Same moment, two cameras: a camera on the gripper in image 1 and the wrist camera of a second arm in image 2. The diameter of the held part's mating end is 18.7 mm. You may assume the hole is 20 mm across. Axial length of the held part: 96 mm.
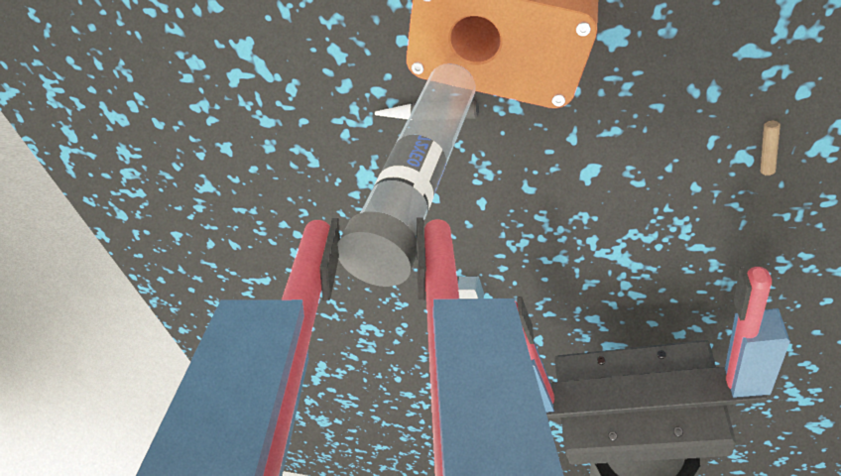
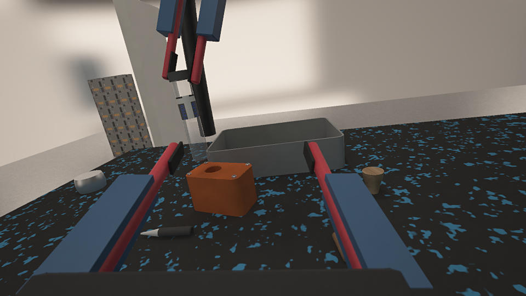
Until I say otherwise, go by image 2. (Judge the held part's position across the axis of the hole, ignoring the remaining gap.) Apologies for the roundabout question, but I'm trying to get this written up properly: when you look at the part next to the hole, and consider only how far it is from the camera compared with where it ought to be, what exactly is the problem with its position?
It's too close to the camera
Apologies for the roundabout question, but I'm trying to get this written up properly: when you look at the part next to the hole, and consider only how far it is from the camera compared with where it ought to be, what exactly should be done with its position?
Move it farther from the camera
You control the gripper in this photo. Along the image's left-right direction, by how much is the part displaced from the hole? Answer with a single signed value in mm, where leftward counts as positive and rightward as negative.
+10 mm
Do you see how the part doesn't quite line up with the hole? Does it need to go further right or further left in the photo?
It needs to go further right.
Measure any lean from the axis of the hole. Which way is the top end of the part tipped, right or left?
It's tipped left.
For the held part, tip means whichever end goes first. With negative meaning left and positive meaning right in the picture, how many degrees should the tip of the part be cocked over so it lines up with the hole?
-2°
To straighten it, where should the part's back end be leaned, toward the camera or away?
It should be leaned toward the camera.
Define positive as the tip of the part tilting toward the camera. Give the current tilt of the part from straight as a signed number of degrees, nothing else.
3
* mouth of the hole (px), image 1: (475, 40)
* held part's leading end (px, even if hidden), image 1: (452, 83)
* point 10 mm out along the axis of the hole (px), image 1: (471, 53)
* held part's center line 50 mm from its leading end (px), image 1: (417, 162)
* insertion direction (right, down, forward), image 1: [0.22, -0.72, 0.66]
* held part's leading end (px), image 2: (201, 158)
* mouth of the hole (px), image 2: (213, 168)
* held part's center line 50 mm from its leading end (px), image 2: (190, 115)
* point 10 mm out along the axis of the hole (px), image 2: (211, 161)
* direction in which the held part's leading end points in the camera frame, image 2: [0.19, 0.94, 0.27]
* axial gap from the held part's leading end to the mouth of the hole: 17 mm
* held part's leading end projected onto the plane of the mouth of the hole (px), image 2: (205, 172)
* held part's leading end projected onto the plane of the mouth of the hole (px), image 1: (460, 60)
